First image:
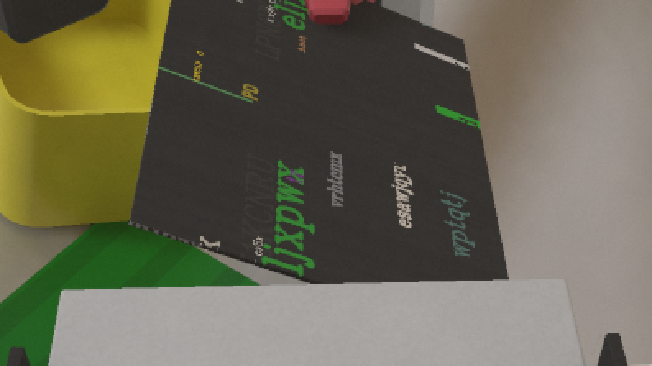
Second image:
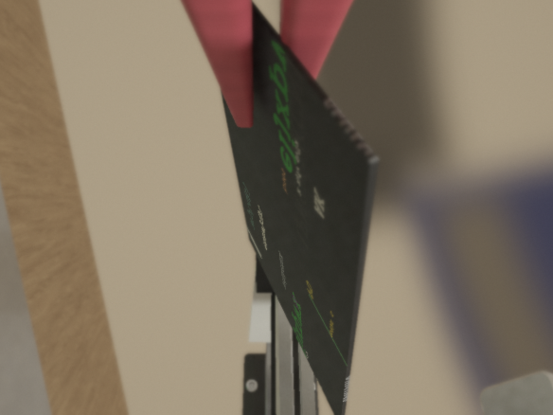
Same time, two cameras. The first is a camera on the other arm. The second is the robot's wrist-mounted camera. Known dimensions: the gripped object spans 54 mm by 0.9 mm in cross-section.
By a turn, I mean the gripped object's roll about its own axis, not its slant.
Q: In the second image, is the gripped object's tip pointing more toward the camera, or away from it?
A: Away
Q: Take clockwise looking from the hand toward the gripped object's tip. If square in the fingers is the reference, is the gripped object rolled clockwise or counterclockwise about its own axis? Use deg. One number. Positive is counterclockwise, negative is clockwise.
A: +23
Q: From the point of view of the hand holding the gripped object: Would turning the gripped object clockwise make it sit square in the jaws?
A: Yes
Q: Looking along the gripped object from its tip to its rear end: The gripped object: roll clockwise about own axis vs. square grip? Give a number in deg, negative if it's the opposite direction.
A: +23
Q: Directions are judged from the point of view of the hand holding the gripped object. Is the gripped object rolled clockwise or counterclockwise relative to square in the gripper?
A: Counterclockwise
